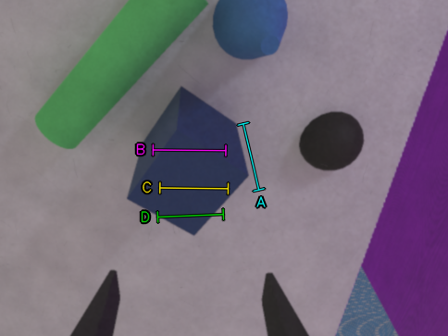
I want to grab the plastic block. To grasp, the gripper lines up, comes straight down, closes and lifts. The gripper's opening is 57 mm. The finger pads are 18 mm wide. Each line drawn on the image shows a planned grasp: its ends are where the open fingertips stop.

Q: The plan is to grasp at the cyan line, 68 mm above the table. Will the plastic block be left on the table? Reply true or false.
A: true
